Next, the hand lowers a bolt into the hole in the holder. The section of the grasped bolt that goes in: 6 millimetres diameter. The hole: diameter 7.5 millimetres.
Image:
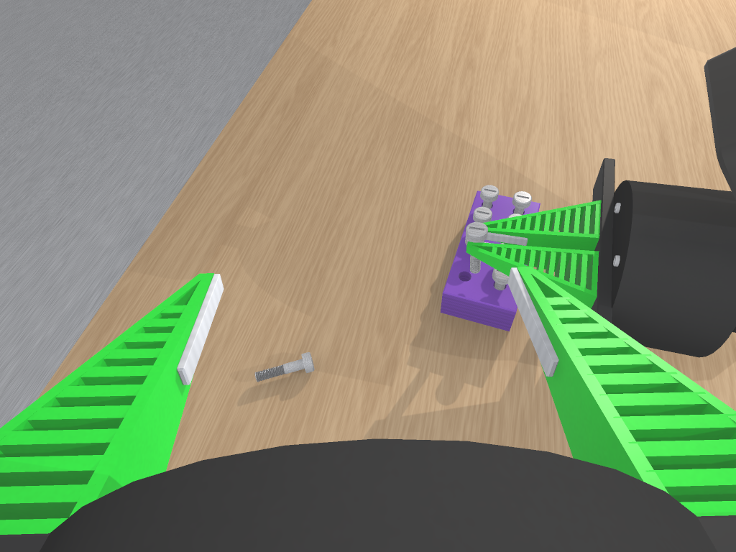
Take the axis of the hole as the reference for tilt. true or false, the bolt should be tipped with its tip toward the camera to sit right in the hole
false
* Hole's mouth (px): [464, 276]
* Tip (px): [475, 270]
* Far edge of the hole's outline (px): [465, 271]
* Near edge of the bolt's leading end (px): [474, 273]
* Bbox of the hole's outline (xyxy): [458, 271, 471, 281]
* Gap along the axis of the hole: 8.5 mm
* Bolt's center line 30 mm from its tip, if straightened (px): [481, 235]
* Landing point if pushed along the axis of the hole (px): [473, 278]
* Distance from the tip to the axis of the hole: 5.1 mm
